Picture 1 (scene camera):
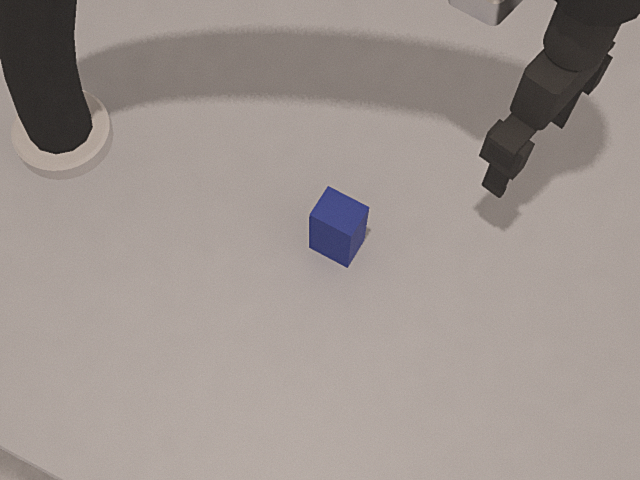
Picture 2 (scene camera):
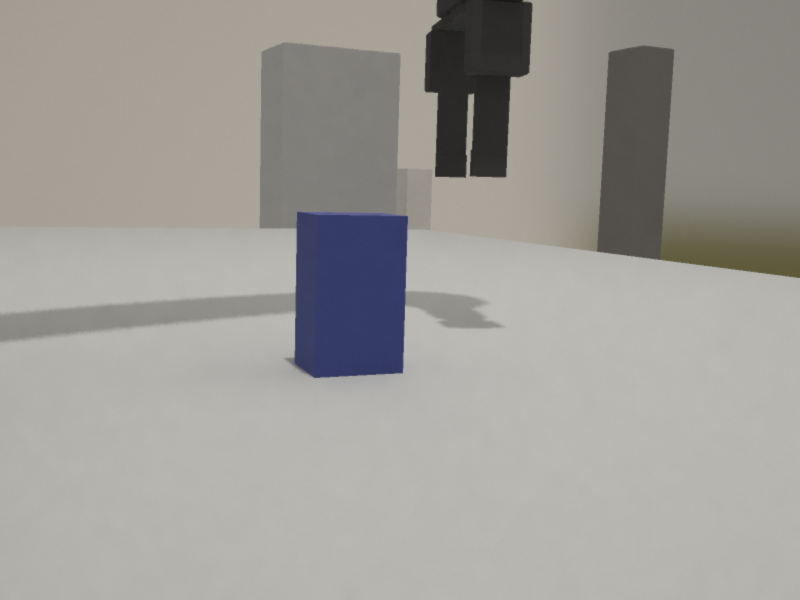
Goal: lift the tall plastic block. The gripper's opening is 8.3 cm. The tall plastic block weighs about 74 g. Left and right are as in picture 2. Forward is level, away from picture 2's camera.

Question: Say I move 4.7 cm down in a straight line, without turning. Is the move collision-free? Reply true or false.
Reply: true
